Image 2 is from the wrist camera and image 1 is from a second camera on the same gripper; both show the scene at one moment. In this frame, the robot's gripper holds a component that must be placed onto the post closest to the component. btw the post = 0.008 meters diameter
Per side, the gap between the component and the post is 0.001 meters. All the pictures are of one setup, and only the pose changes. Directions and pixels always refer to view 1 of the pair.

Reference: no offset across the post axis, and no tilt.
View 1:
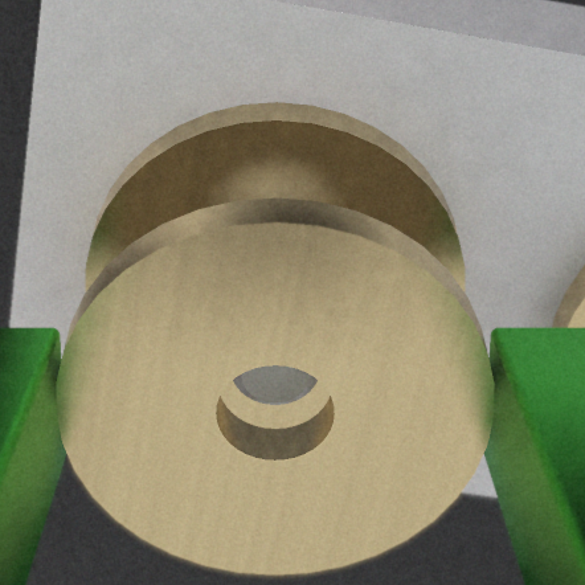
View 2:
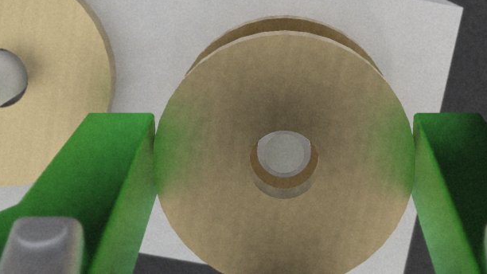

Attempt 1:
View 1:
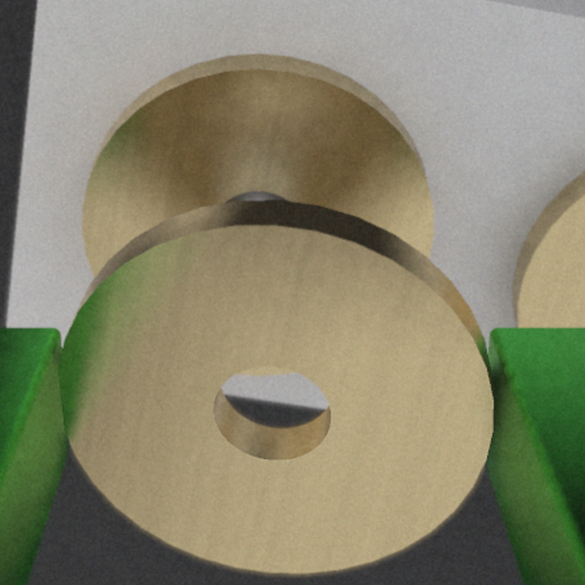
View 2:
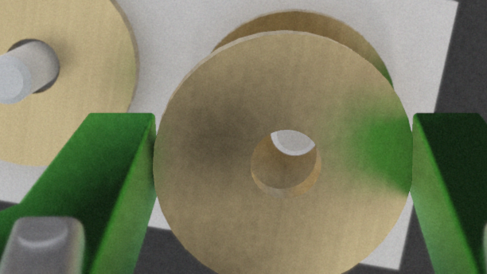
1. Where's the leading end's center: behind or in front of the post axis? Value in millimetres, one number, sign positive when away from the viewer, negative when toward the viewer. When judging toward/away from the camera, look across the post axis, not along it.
0

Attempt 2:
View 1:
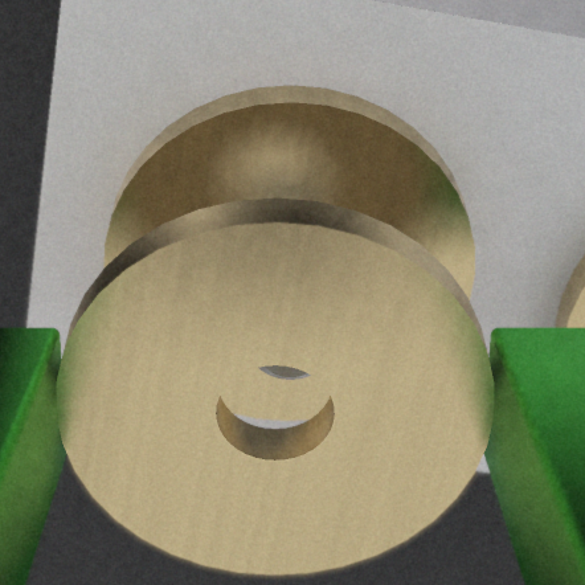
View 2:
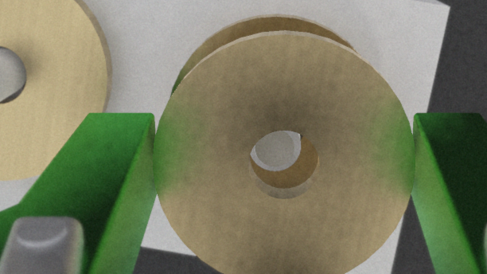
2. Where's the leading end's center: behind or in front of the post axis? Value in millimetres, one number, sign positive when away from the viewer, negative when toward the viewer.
0

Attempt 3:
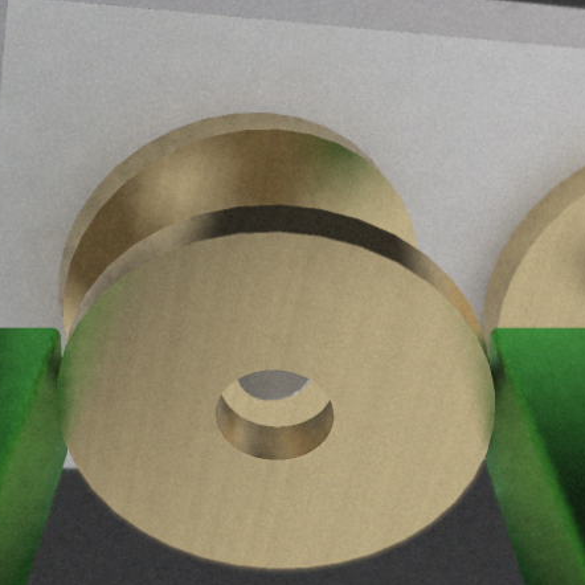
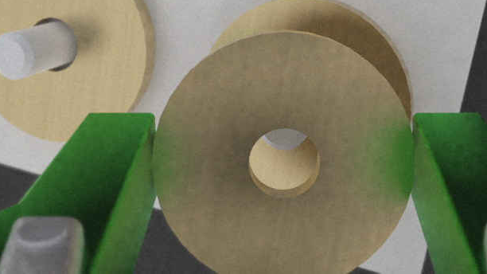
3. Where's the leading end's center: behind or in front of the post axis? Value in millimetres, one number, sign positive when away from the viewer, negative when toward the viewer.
-3

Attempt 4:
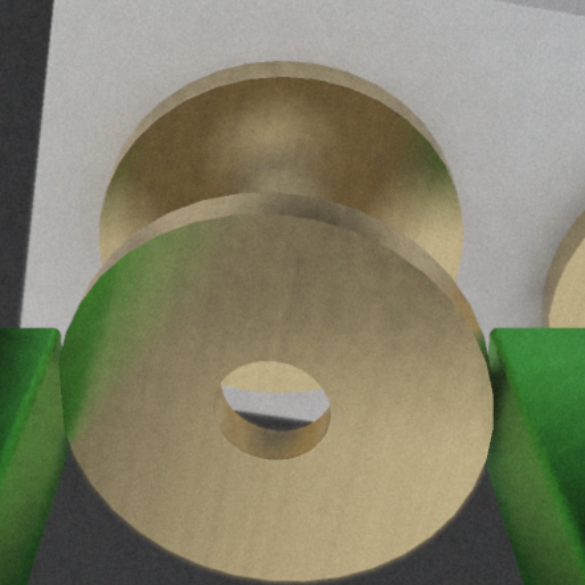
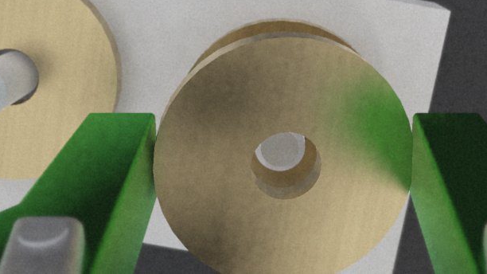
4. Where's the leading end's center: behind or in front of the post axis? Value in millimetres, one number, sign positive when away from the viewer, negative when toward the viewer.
1
